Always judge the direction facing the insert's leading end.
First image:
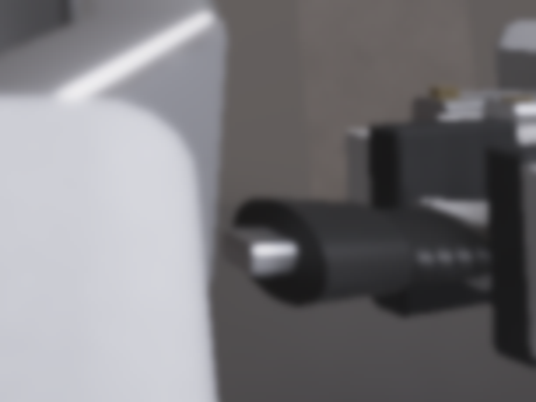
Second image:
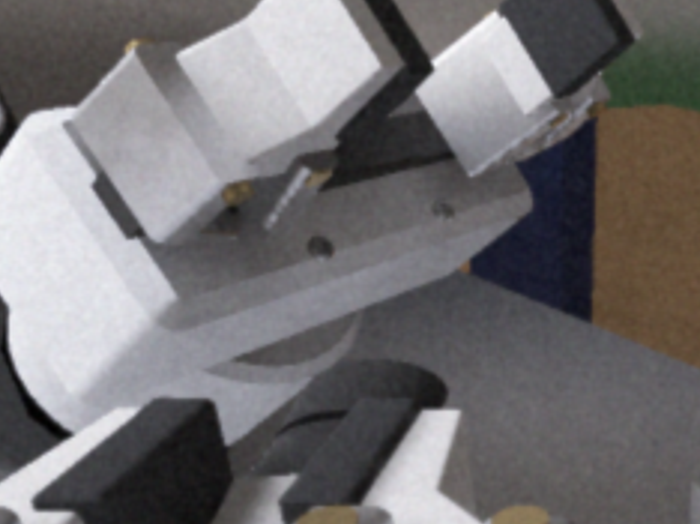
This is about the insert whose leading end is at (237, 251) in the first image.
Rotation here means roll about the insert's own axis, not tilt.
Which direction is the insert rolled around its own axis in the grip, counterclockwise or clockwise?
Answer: clockwise
